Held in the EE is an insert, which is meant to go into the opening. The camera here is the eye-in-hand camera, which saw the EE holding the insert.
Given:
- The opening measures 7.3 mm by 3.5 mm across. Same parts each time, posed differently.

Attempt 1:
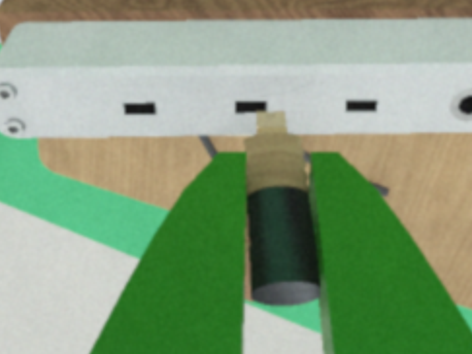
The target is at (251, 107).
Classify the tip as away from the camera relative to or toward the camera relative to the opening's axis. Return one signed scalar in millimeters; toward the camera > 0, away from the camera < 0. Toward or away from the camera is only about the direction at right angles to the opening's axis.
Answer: +1.8
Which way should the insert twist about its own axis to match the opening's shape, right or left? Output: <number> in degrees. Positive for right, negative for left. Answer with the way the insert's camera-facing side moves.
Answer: 0

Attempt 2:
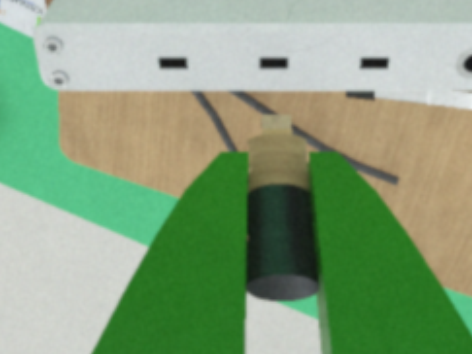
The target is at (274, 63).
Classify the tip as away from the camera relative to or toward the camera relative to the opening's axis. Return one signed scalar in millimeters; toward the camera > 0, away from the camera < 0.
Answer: 0.0
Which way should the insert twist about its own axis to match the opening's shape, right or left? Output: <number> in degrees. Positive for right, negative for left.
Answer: 0

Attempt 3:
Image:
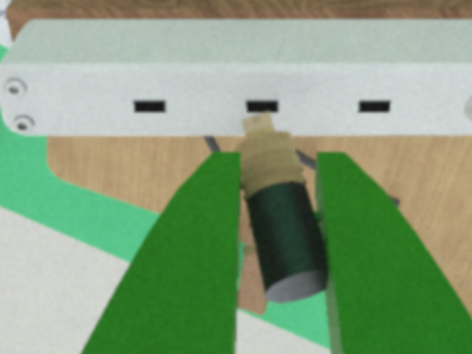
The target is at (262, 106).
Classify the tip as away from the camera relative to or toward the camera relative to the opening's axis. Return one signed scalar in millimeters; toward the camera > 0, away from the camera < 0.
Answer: -0.5
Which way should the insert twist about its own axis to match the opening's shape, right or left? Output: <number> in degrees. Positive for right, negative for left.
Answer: +12

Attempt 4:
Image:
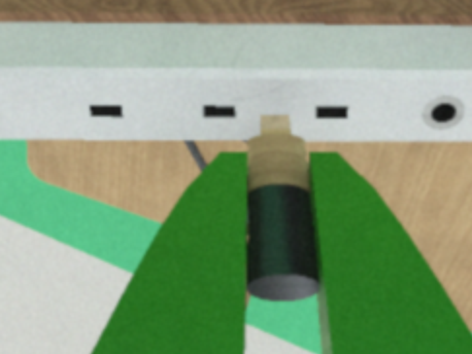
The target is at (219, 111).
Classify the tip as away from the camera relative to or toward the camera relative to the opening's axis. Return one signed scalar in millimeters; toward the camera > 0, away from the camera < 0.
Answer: +0.4
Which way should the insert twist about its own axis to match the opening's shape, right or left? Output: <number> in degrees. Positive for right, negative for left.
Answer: +1

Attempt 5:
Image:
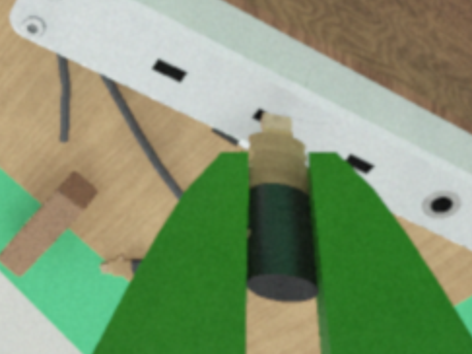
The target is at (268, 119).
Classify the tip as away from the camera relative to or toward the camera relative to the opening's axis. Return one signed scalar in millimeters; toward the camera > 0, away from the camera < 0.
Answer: +2.1
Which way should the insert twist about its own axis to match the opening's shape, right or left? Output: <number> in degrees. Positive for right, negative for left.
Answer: +18

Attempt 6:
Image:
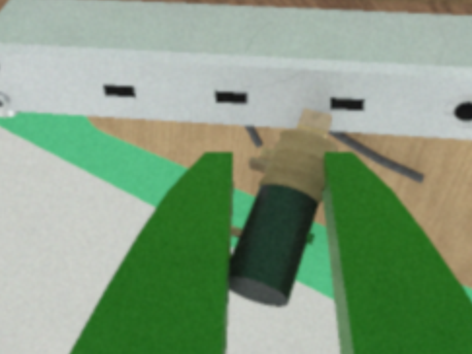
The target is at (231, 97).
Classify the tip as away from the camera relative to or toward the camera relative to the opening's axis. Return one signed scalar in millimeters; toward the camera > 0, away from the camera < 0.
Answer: -1.0
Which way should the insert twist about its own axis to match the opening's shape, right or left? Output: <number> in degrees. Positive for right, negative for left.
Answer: -1

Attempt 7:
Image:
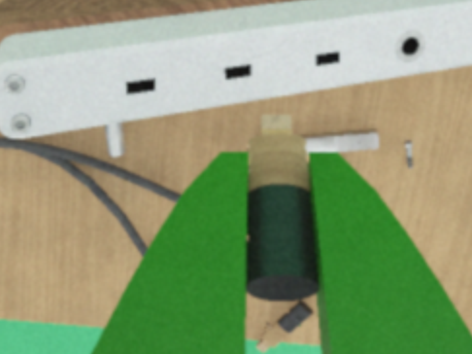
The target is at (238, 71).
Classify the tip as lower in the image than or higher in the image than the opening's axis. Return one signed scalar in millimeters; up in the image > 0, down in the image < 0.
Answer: +0.5
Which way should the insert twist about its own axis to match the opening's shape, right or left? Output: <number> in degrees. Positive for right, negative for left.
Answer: +1

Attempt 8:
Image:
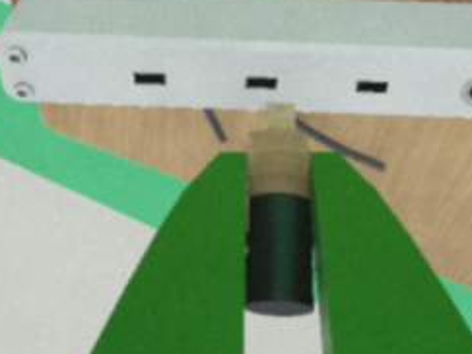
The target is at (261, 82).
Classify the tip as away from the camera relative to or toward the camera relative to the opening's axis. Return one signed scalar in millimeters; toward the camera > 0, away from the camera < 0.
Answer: -0.1
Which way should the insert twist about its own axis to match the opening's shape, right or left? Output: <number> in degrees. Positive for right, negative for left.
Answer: 0
